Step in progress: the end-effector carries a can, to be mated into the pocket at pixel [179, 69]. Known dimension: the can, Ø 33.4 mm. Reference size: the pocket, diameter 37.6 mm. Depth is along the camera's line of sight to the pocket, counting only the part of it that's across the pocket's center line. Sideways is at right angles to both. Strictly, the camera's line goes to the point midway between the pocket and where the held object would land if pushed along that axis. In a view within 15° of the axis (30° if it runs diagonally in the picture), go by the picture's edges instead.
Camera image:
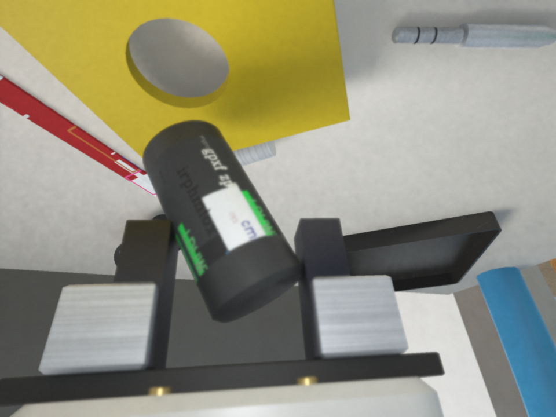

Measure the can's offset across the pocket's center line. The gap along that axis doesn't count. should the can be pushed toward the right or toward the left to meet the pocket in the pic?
toward the left
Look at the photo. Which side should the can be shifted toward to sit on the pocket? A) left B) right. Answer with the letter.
A
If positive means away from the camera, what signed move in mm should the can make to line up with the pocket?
-21 mm
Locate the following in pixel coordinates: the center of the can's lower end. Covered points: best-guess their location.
(183, 149)
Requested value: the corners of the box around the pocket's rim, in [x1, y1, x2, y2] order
[125, 18, 229, 108]
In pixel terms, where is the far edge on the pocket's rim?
(175, 106)
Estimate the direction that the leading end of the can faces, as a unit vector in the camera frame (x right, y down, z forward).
[-0.49, -0.78, 0.38]
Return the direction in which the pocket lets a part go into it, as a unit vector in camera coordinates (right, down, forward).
[-0.06, -0.86, 0.51]
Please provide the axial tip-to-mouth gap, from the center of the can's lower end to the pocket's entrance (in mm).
21 mm
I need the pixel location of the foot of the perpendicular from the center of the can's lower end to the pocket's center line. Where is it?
(173, 106)
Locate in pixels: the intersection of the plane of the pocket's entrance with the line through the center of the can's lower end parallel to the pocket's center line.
(187, 113)
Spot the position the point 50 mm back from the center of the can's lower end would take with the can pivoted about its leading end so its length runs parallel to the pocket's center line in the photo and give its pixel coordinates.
(168, 265)
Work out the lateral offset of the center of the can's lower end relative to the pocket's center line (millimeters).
22 mm
